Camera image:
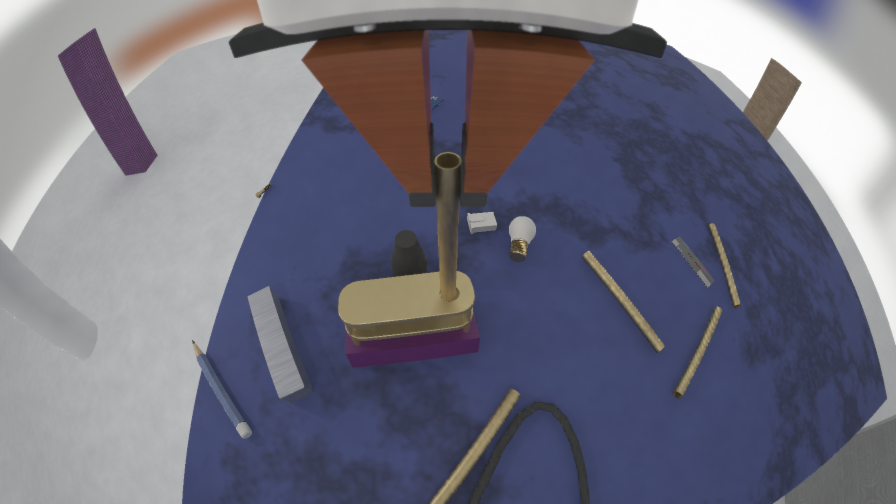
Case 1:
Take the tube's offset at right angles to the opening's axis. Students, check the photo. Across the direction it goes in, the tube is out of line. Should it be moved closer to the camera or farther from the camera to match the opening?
Farther
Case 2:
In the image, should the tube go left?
No
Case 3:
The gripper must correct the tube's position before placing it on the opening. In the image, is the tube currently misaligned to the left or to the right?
To the left
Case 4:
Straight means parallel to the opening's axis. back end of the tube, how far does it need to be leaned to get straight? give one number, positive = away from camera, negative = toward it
+11.5°
